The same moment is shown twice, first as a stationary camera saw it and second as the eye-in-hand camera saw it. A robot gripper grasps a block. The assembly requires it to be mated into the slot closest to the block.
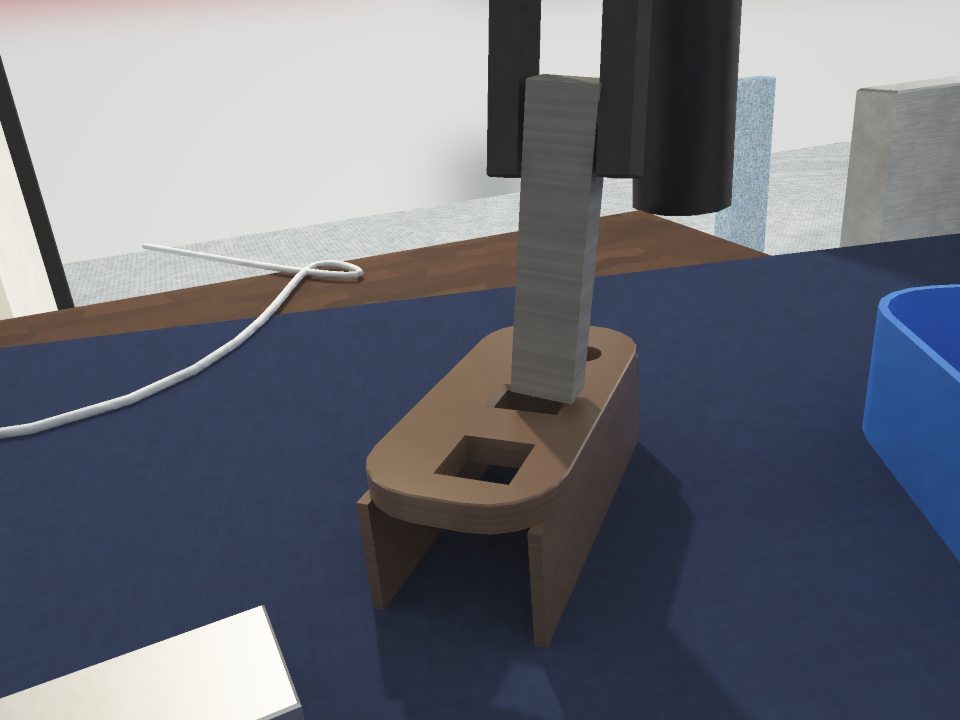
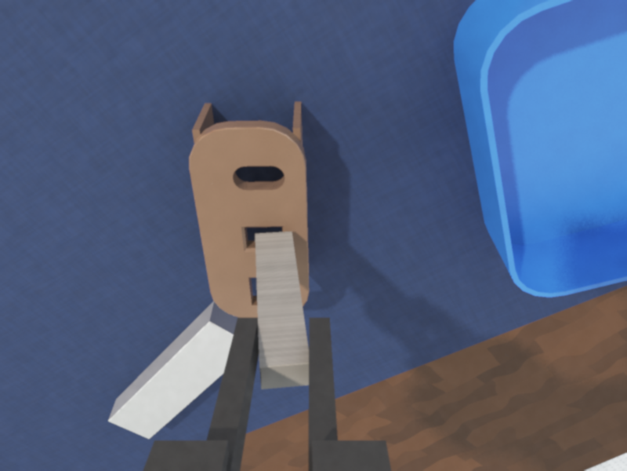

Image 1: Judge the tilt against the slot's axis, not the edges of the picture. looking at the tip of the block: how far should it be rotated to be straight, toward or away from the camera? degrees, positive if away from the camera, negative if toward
-2°

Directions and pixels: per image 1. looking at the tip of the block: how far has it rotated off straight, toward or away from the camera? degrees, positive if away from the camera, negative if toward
+2°

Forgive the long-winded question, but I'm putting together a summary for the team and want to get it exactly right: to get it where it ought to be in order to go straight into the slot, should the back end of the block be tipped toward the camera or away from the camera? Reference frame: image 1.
Away

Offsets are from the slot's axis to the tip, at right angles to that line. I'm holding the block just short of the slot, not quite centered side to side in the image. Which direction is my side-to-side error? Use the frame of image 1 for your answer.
Rightward.

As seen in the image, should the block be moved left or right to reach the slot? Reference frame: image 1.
Left

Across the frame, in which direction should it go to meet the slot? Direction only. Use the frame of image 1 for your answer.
left

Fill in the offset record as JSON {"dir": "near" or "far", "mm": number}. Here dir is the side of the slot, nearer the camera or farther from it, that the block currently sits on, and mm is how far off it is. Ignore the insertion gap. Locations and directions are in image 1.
{"dir": "near", "mm": 1.2}

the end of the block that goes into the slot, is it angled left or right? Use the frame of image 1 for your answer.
left

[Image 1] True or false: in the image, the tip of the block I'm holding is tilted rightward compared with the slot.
False
